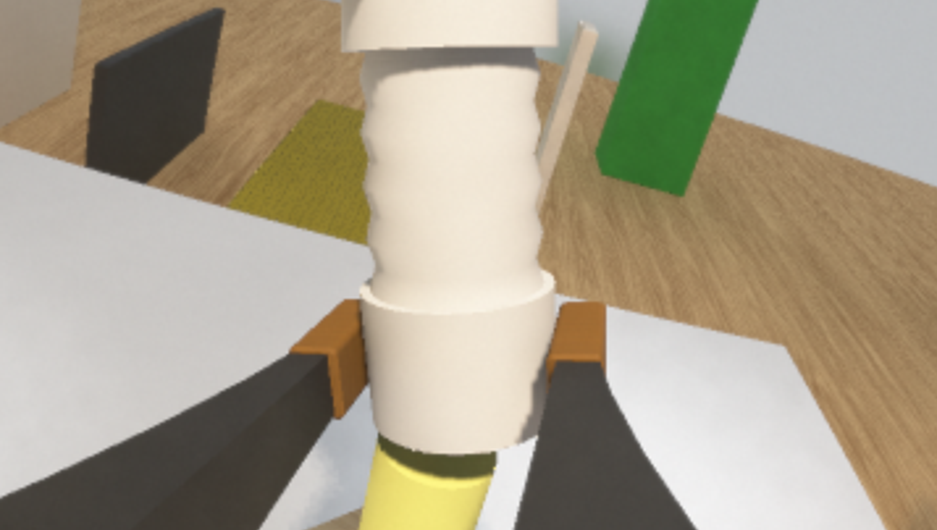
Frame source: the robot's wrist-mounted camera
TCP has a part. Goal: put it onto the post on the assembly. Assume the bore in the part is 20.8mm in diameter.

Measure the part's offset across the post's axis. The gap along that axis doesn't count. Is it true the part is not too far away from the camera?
No
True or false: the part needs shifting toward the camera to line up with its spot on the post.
True
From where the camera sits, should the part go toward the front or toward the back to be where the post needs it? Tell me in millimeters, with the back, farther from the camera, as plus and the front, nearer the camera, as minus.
-1.7 mm
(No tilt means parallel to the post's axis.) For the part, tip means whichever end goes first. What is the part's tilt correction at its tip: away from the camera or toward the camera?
The tip needs 10° away from the camera.
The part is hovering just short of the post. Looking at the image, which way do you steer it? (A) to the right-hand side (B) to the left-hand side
B
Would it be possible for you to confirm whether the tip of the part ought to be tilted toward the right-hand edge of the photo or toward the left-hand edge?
It ought to be tilted toward the left-hand edge.
